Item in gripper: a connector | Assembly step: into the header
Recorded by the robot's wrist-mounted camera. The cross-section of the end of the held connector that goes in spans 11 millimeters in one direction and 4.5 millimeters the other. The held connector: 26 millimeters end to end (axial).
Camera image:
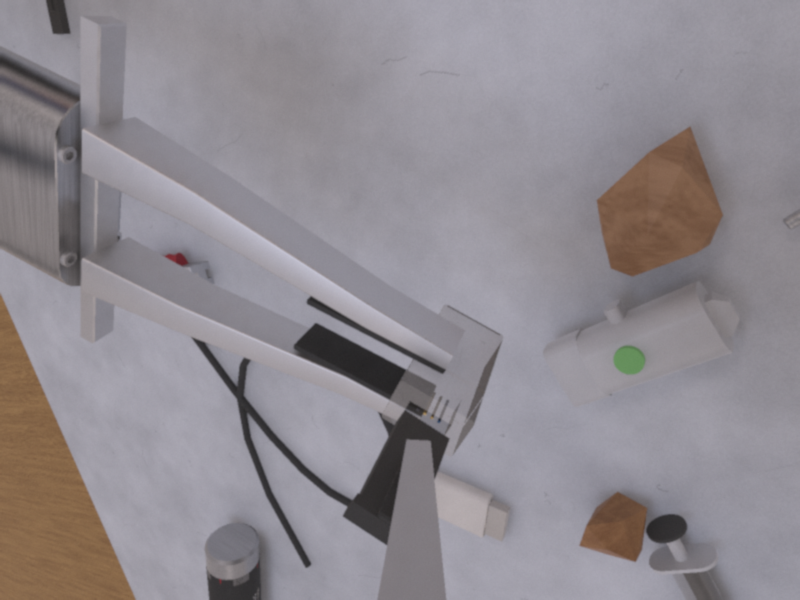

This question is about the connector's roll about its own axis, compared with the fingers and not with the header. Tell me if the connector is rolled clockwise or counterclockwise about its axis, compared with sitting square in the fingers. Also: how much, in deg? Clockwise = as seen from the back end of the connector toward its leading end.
26.2 degrees clockwise

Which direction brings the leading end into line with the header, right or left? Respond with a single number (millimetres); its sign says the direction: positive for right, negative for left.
0

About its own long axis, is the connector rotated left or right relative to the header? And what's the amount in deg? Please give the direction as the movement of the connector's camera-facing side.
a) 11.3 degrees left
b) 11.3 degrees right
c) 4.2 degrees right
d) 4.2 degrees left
c

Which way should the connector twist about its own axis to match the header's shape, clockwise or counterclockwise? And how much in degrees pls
4.2 degrees counterclockwise

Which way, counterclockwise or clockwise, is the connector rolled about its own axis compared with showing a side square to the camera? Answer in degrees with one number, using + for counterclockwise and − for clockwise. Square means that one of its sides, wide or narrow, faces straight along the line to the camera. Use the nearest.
-10.2

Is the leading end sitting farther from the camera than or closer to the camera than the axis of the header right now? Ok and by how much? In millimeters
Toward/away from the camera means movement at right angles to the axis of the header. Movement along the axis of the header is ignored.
13 mm closer

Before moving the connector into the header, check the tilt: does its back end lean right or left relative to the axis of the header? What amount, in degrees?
0.5 degrees right

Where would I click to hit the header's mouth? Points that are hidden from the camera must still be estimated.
(426, 419)

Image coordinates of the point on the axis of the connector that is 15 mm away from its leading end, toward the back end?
(399, 481)

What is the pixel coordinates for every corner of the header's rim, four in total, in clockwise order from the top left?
(409, 401), (451, 425), (442, 438), (402, 414)

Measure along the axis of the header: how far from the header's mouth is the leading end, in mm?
17 mm

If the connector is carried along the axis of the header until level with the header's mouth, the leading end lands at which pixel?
(444, 382)

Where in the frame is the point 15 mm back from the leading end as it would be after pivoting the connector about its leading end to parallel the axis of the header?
(399, 481)
